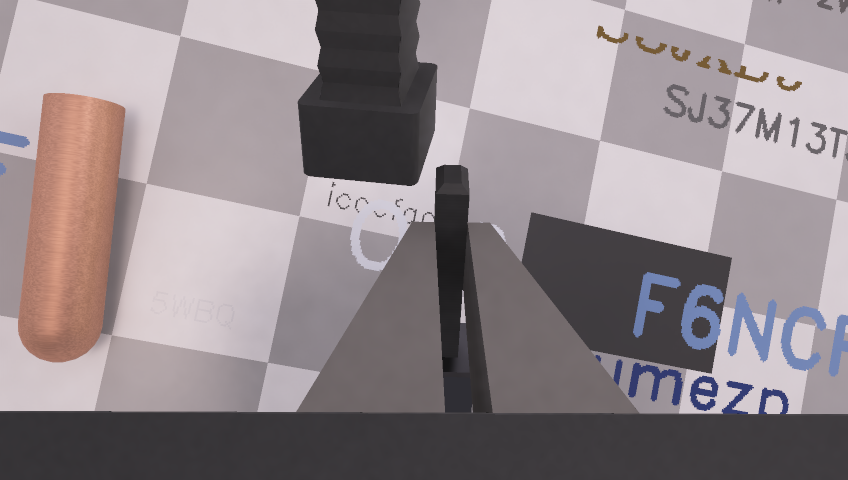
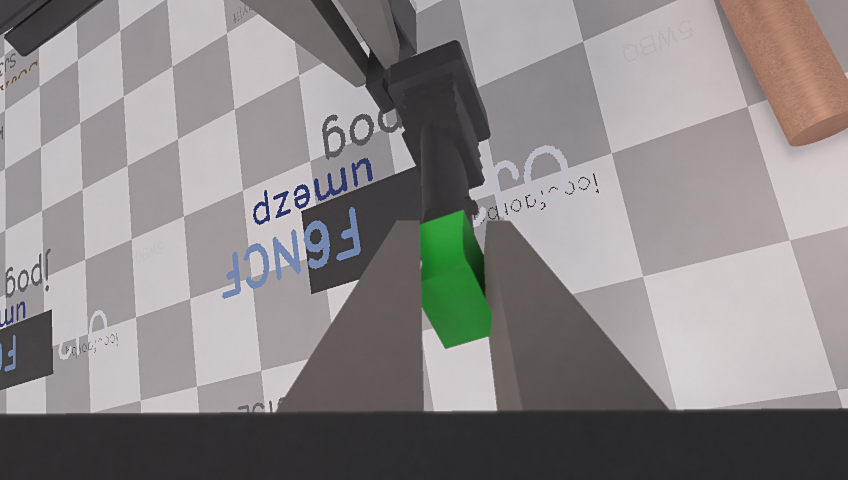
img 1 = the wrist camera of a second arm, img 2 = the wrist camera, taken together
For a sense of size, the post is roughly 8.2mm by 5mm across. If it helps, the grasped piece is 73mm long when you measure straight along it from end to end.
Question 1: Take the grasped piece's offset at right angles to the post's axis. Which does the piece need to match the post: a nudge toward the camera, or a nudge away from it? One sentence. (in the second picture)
It needs a nudge away from the camera.
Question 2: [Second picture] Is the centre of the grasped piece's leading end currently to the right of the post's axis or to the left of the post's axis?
Right
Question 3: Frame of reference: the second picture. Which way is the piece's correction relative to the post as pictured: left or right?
Left
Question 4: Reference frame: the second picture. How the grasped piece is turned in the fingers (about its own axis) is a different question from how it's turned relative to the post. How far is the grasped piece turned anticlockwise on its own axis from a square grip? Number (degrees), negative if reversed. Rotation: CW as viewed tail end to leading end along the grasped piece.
+23
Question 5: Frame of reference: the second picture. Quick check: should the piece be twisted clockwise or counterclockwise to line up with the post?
counterclockwise
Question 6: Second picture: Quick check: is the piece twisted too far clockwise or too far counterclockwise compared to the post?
clockwise
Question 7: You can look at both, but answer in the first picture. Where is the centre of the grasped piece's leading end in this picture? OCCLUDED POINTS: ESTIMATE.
[373, 151]
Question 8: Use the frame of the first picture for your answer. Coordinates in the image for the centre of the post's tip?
[452, 173]
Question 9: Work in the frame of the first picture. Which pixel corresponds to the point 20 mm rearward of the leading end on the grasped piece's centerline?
[370, 21]
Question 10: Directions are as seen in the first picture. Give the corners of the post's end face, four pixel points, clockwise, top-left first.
[444, 164], [460, 165], [461, 183], [444, 183]
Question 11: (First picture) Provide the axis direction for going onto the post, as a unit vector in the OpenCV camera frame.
[-0.02, 0.83, 0.56]
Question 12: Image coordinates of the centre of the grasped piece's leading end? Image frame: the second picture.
[438, 91]
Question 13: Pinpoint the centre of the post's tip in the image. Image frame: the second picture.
[383, 98]
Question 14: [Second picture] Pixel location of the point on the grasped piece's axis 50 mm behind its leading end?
[449, 215]
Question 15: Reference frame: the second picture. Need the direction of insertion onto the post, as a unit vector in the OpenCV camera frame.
[-0.02, -0.60, 0.80]
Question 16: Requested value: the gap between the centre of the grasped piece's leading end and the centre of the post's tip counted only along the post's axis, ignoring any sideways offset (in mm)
1.2 mm
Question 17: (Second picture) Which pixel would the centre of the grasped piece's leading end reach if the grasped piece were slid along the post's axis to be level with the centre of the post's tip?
[438, 88]
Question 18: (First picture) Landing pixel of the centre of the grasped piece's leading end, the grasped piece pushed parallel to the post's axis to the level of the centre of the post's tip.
[373, 158]
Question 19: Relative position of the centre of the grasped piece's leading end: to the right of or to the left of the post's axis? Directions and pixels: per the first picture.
Left
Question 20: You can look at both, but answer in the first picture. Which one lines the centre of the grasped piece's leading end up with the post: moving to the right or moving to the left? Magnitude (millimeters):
Right, 12.2 mm
